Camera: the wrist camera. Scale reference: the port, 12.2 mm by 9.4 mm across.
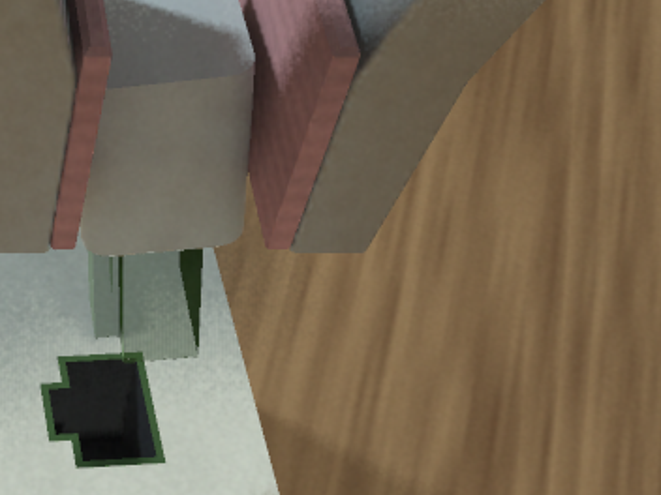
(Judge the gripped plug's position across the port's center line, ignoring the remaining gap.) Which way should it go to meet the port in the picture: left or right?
Left
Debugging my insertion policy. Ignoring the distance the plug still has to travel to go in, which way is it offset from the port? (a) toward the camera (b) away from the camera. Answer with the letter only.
b
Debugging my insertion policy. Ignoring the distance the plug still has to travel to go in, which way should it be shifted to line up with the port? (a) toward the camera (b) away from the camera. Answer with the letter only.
a
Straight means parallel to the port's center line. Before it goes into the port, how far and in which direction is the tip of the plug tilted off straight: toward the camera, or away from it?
2° toward the camera
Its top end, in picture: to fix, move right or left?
right
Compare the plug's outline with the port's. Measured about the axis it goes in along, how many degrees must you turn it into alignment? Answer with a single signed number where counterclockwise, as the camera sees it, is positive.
+2 degrees
